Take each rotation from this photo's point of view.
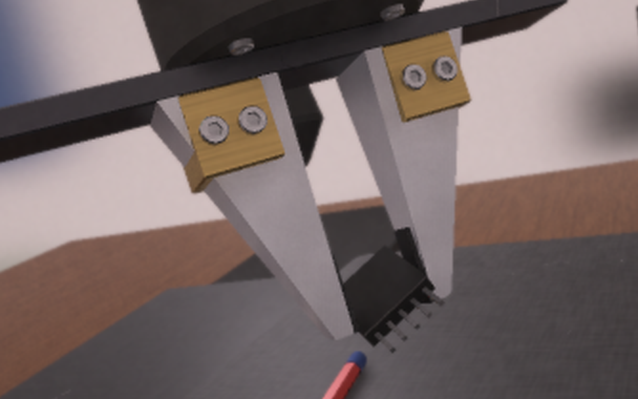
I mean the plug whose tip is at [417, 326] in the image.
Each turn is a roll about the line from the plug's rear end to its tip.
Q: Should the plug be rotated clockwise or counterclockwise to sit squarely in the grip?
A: Clockwise
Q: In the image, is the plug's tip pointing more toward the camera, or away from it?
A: Toward
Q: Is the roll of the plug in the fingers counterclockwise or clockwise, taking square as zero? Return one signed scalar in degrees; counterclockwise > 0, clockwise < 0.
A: +27
